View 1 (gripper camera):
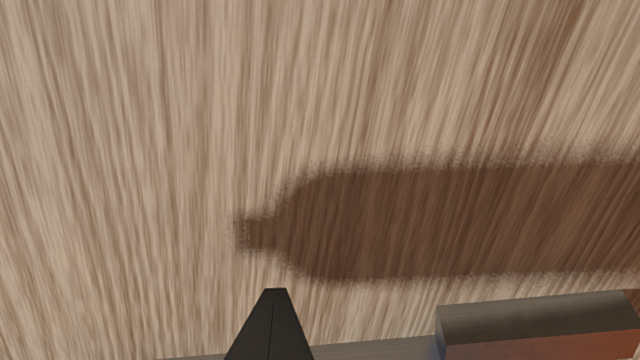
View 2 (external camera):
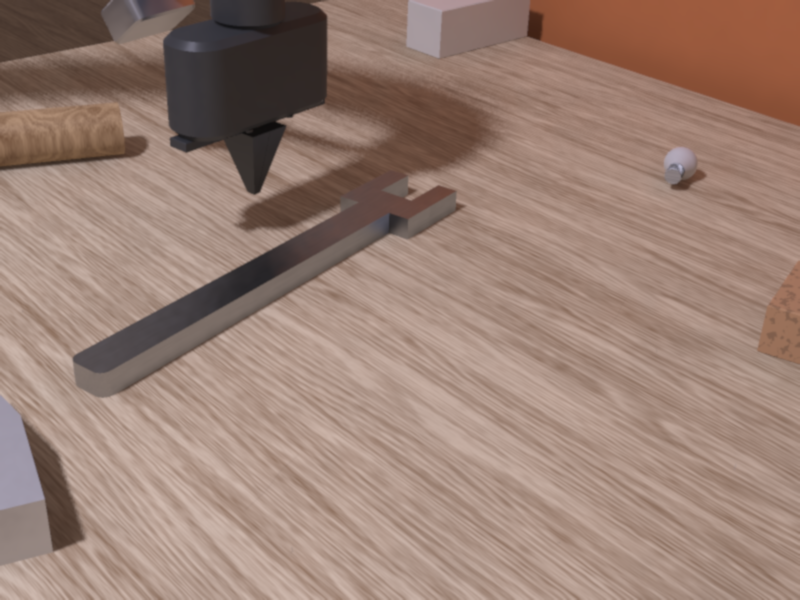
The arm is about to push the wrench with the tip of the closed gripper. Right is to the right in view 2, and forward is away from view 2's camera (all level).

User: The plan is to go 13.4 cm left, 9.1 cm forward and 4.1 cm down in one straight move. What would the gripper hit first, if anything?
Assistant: The table
